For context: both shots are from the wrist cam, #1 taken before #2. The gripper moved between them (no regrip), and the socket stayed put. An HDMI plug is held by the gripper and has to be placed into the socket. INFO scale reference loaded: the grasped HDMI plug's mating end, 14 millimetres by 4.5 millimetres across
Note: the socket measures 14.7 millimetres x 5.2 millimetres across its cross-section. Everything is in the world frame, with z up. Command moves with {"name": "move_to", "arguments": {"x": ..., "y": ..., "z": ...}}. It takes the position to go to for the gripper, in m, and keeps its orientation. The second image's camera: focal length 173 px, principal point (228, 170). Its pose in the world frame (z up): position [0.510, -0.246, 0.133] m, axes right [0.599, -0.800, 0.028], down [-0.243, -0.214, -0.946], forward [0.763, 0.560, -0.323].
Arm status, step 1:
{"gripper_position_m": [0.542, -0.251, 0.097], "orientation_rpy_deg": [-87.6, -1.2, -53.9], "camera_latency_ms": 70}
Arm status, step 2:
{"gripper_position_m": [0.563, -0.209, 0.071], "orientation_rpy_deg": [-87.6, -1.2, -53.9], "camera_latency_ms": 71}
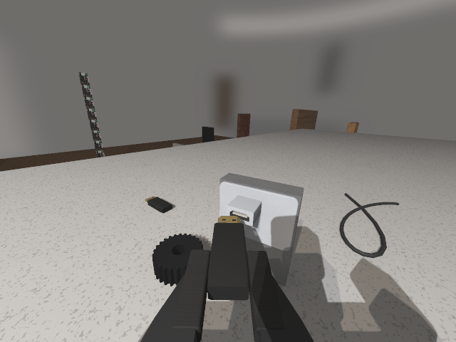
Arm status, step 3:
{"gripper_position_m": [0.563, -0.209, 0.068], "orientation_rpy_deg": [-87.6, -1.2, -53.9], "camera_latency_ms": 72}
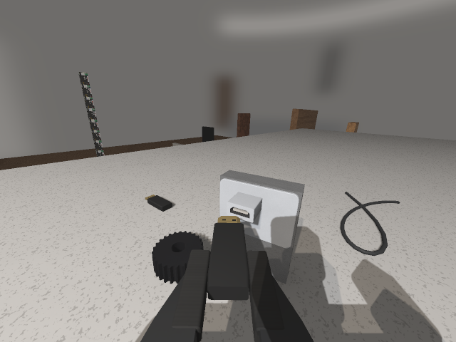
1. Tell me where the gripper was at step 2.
[0.563, -0.209, 0.071]
